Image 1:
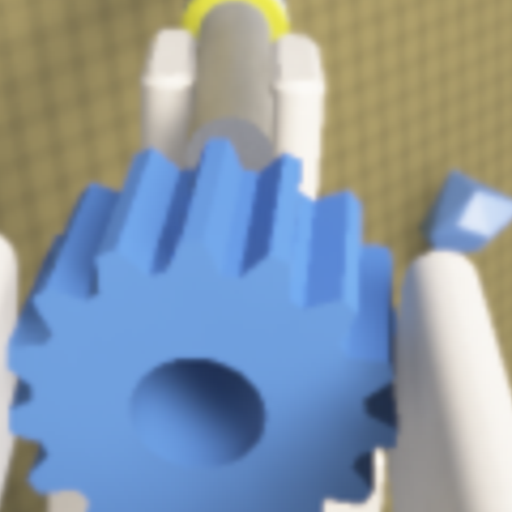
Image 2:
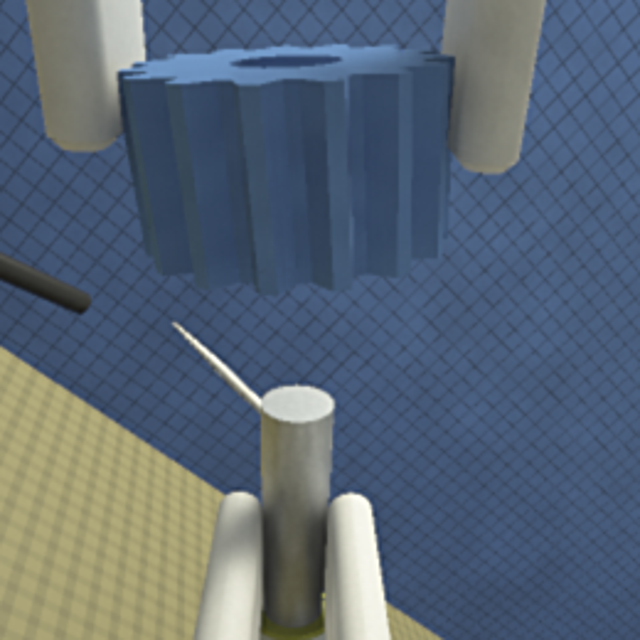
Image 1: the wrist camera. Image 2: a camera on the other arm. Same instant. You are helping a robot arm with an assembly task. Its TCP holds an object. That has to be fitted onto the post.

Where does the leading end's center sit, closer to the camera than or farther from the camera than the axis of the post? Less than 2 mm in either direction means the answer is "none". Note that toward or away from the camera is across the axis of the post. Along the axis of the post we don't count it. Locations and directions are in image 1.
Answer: farther
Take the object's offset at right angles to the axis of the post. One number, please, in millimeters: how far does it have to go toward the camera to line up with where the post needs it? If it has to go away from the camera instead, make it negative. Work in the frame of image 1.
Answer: +3.2 mm
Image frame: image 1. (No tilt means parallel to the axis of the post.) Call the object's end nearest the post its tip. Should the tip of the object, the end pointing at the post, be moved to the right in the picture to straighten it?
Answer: No
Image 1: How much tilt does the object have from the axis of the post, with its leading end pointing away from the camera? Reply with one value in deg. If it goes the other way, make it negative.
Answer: 0
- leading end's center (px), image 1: [221, 295]
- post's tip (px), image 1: [230, 156]
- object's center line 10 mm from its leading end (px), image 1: [209, 356]
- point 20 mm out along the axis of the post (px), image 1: [226, 250]
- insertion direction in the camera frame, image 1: [-0.04, -0.44, 0.90]
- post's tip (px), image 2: [297, 403]
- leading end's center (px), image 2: [298, 240]
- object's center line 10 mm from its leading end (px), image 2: [291, 147]
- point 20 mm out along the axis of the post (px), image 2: [300, 258]
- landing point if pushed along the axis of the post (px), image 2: [295, 415]
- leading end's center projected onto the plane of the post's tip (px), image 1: [226, 181]
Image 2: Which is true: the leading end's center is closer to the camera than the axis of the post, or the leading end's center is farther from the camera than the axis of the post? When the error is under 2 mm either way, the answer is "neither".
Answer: closer
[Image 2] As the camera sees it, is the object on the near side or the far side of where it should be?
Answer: the near side
